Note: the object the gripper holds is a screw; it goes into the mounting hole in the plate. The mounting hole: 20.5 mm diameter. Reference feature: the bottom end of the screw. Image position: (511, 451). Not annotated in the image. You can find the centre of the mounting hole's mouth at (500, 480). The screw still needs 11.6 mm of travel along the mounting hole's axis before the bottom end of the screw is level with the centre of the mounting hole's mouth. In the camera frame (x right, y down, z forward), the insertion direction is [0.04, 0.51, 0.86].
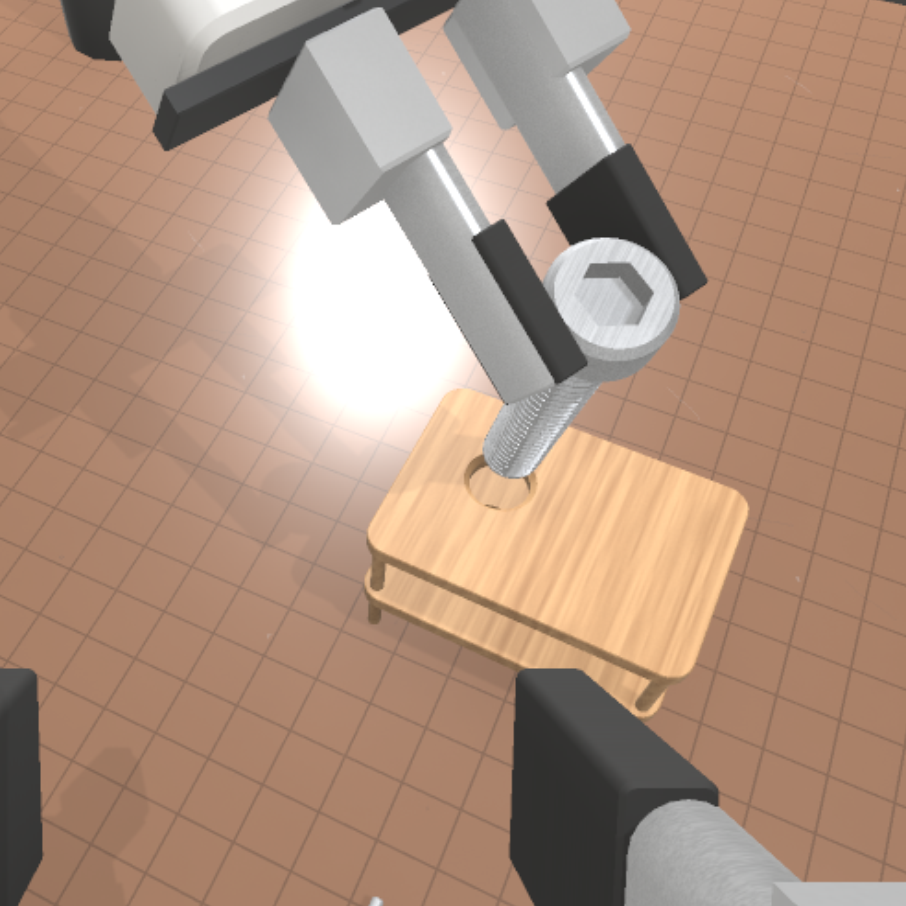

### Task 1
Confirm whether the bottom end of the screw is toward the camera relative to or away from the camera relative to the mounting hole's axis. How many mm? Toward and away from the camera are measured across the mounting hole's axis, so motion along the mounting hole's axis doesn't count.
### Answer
4 mm away

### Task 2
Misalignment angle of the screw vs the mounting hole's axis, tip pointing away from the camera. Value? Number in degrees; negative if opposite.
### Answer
14

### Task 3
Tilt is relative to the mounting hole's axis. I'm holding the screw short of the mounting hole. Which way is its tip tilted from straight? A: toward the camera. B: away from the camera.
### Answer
B

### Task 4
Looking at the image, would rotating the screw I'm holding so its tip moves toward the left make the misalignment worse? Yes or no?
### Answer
Yes

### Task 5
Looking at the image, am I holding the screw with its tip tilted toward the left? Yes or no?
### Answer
Yes
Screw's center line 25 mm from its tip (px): (530, 423)
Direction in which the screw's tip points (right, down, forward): [0.00, 0.26, 0.97]
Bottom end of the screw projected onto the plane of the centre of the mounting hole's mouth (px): (506, 471)
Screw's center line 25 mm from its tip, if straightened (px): (524, 403)
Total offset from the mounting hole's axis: 4 mm
